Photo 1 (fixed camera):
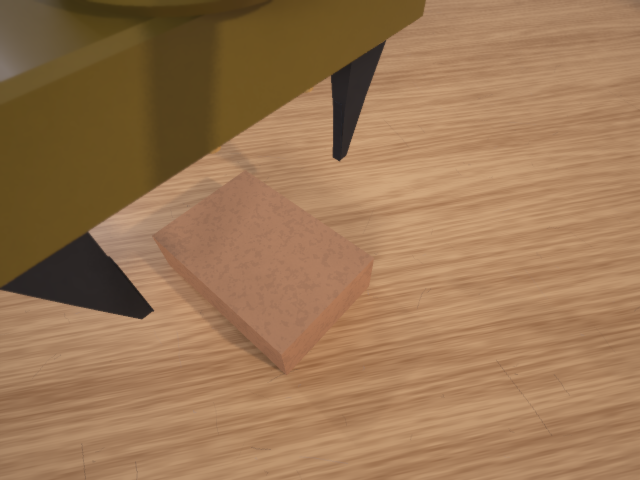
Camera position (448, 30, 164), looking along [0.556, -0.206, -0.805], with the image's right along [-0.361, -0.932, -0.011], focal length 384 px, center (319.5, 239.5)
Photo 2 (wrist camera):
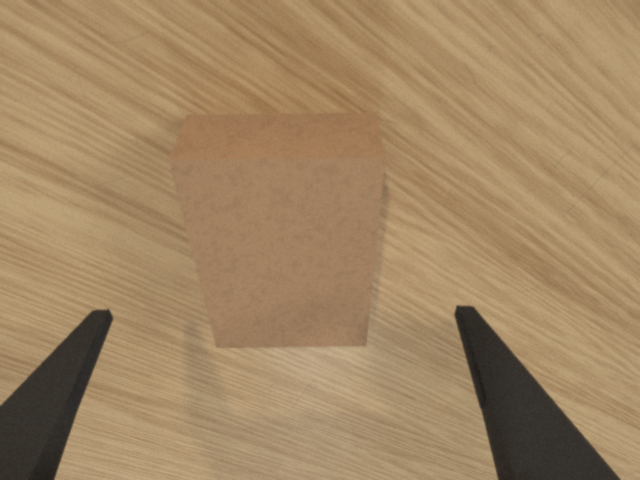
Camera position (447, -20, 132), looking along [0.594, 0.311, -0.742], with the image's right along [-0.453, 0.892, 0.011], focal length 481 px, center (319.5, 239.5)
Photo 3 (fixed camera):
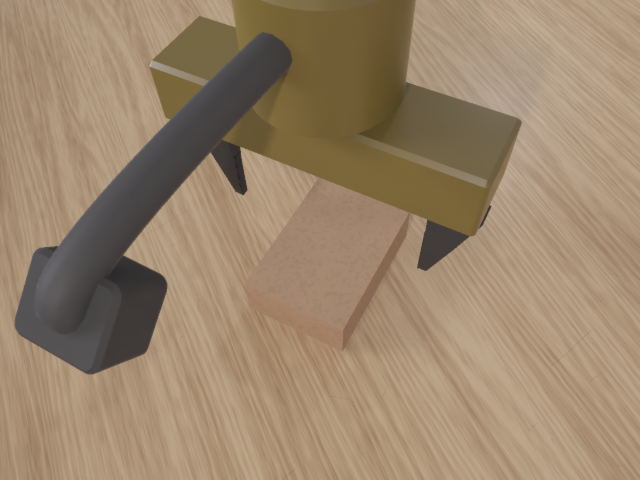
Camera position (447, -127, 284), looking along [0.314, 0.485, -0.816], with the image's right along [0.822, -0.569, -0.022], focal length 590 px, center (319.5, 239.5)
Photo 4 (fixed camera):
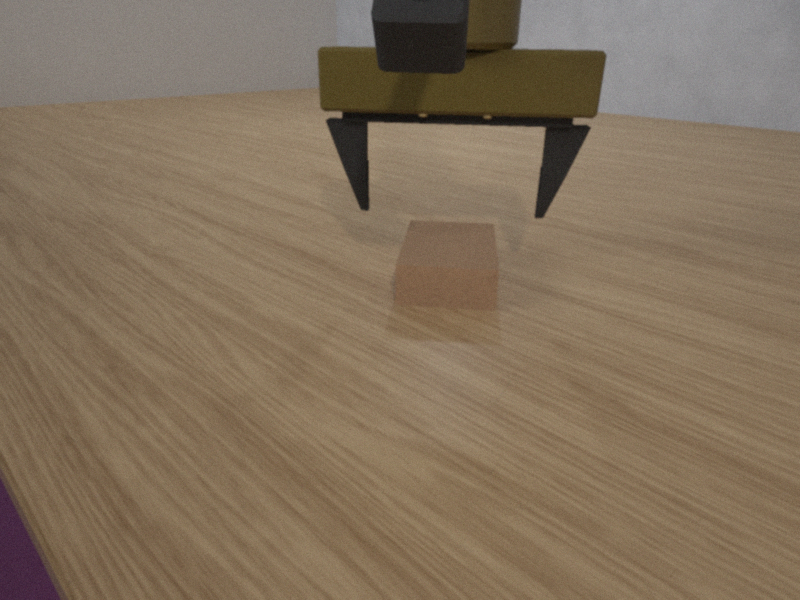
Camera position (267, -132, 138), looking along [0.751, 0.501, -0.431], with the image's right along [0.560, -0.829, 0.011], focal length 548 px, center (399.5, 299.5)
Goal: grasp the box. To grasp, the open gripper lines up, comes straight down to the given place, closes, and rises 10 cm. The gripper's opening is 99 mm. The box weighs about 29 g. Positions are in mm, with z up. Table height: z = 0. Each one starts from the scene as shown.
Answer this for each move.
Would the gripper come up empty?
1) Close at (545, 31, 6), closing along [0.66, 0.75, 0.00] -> No
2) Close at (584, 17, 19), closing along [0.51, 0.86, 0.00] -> Yes
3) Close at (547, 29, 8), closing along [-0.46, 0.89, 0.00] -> No
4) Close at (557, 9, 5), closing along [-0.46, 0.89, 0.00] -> No
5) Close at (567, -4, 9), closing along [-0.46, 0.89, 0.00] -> Yes
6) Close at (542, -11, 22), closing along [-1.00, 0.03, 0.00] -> Yes
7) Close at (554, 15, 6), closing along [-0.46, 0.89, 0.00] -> No
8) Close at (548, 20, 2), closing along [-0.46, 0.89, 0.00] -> No
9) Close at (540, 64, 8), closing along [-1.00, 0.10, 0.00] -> Yes
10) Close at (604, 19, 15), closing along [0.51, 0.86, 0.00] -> Yes
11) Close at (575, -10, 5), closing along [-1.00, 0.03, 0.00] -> Yes
